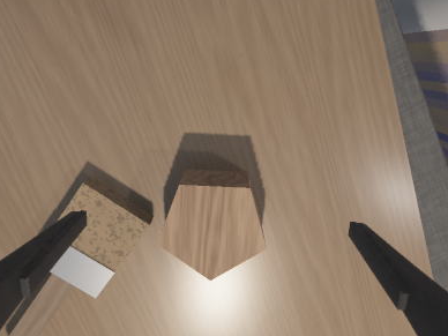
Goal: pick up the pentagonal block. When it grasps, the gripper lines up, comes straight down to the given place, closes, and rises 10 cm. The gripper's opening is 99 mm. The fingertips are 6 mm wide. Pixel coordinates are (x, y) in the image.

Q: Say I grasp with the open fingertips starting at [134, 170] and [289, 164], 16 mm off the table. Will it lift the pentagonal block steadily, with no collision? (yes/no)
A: no
